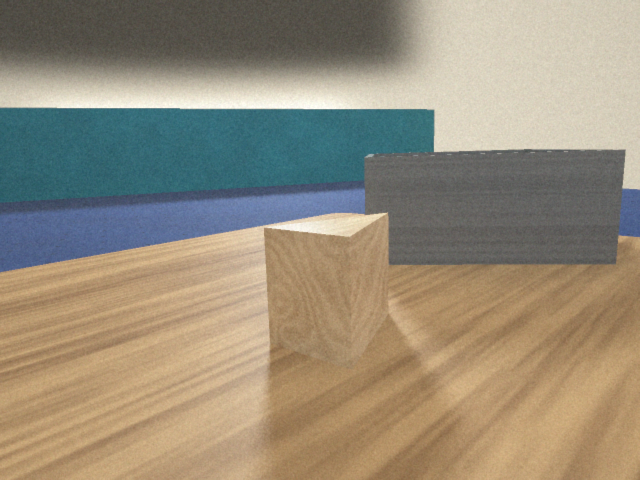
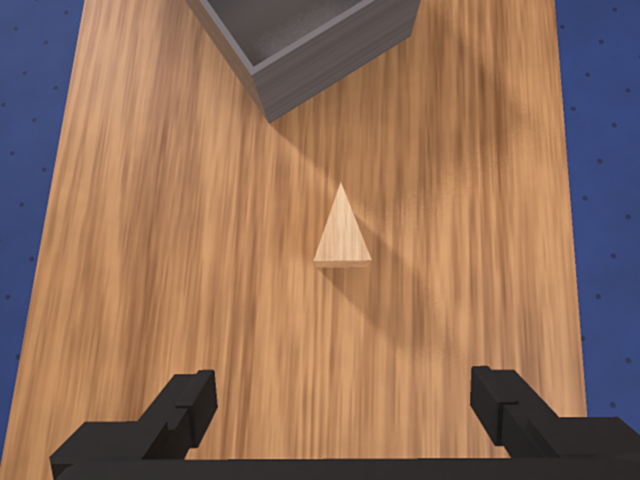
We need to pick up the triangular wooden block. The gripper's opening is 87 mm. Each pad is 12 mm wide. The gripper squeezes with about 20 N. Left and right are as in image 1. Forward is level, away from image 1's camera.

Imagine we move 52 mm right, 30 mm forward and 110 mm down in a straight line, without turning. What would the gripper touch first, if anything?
Nothing
